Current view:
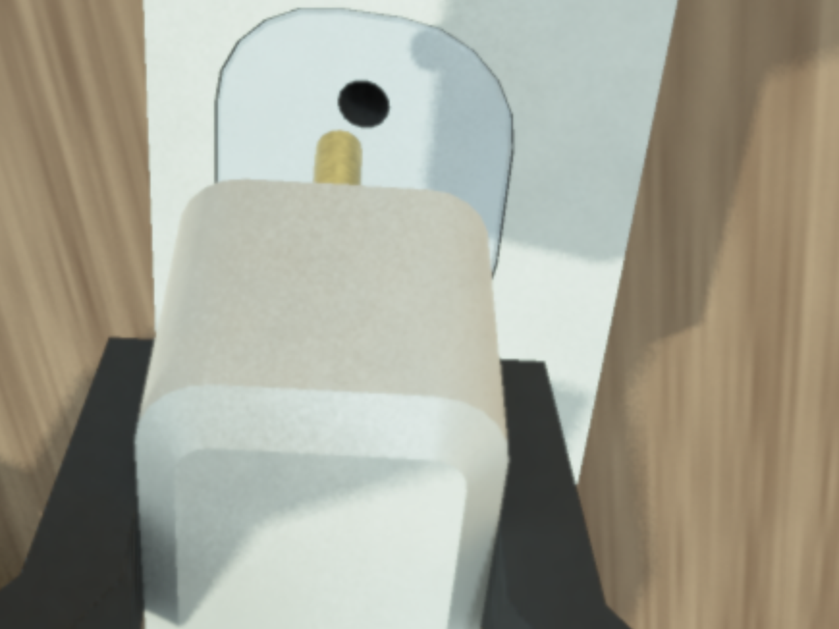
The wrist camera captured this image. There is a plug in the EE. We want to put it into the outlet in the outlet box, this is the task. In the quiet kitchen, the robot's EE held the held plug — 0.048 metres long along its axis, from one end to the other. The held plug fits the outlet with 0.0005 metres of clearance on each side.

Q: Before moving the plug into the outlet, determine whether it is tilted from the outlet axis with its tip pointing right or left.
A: Left

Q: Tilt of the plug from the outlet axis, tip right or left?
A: Left

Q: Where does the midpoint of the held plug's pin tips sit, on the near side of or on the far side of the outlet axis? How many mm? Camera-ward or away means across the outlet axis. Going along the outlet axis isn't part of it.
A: 1.7 mm to the near side

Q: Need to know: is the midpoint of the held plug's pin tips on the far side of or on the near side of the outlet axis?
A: Near side
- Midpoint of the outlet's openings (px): [358, 185]
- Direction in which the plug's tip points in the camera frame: [0.01, -0.64, 0.77]
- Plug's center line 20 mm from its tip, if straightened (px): [284, 354]
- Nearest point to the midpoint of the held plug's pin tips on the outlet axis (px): [333, 247]
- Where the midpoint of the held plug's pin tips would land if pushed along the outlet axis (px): [359, 171]
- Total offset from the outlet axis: 1.7 mm
